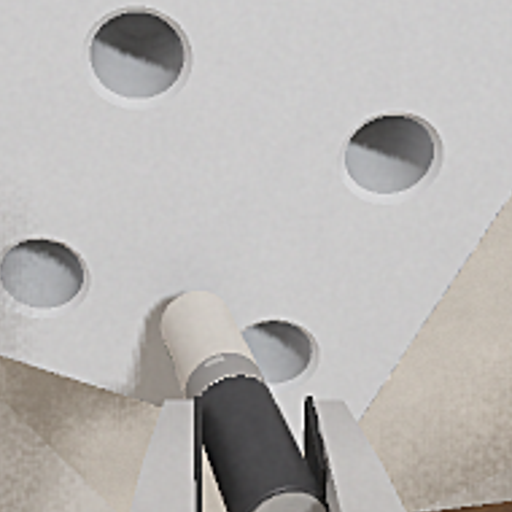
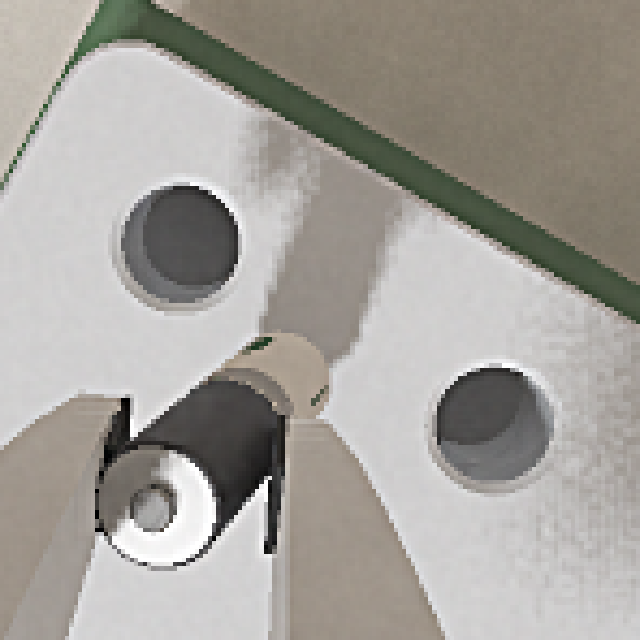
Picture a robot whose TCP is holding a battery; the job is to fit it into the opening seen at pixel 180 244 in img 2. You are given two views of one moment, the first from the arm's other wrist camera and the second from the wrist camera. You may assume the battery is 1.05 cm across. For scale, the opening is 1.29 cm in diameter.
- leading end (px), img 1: (194, 321)
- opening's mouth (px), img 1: (272, 357)
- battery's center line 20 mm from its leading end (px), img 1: (229, 399)
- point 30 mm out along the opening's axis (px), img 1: (291, 505)
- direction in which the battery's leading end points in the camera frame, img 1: [-0.22, -0.33, 0.92]
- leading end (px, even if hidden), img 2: (282, 380)
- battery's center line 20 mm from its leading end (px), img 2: (233, 428)
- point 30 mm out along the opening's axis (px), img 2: (156, 259)
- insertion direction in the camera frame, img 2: [0.04, -0.11, 0.99]
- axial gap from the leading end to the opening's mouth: 7 mm
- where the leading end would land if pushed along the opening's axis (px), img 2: (282, 372)
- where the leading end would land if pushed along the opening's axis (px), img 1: (194, 294)
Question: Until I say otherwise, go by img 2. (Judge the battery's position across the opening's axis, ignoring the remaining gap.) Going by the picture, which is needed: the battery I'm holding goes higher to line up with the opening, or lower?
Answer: higher
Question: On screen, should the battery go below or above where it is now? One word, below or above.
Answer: above
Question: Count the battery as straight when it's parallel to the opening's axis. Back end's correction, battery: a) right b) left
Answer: a
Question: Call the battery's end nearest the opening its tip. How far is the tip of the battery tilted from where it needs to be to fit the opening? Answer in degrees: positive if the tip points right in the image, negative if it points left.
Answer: +13°
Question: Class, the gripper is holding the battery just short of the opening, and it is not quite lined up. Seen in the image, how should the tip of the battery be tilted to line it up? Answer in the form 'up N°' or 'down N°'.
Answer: down 6°
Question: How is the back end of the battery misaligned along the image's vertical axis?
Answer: Tilted down
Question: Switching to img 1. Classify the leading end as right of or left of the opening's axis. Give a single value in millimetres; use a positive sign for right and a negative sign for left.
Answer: -11
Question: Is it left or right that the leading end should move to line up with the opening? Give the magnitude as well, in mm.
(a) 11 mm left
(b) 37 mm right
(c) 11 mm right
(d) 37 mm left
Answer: c
